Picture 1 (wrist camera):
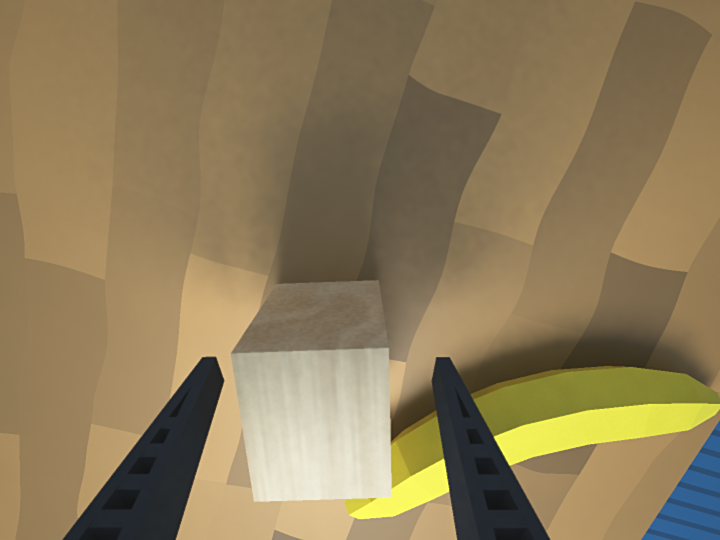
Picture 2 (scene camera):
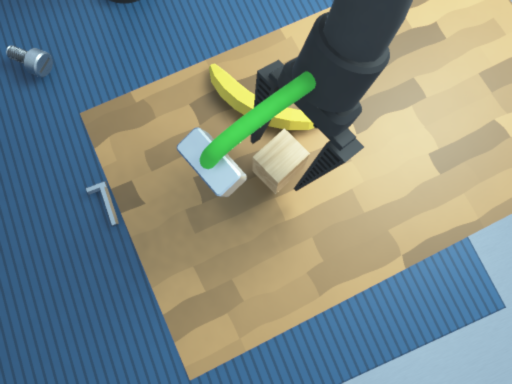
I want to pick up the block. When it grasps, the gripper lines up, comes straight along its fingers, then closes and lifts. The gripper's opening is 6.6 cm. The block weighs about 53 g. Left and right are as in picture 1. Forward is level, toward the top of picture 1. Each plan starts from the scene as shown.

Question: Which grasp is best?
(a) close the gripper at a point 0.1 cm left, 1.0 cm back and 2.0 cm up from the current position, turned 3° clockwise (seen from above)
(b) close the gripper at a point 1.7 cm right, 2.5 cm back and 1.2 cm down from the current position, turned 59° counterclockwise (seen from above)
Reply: (a)
